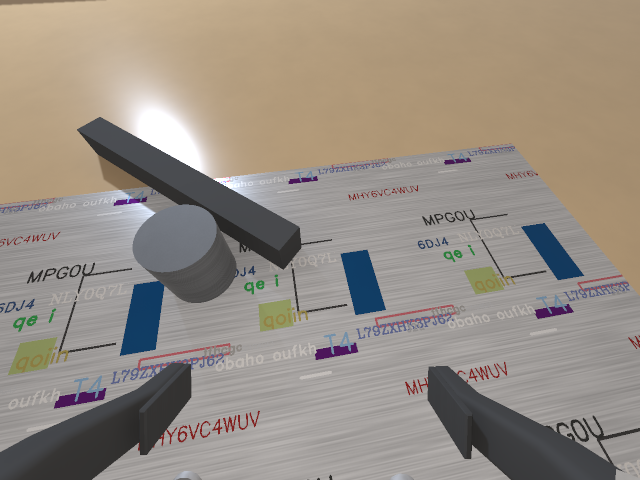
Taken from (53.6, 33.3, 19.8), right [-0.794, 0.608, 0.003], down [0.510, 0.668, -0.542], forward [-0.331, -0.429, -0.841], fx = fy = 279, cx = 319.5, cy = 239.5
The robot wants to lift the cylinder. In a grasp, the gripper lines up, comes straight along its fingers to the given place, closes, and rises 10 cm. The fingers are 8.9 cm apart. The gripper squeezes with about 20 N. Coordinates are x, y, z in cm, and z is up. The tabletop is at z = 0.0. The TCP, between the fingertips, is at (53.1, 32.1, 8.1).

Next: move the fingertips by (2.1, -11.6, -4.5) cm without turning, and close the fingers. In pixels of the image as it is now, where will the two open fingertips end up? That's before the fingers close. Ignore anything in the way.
(116, 255) and (249, 256)

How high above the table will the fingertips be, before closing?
3.6 cm

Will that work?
Yes

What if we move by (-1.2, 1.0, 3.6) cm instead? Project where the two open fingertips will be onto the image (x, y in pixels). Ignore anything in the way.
(198, 366) and (529, 369)

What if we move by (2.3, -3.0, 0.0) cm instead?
(106, 351) and (330, 353)

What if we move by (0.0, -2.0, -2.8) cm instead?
(197, 351) and (377, 353)

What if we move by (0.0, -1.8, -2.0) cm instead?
(192, 351) and (383, 353)

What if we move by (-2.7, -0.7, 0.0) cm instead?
(244, 322) and (456, 324)

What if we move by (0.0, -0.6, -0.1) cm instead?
(186, 367) and (414, 369)

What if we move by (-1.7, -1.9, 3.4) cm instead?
(179, 280) and (451, 283)

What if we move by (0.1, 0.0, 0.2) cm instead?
(187, 380) and (428, 383)
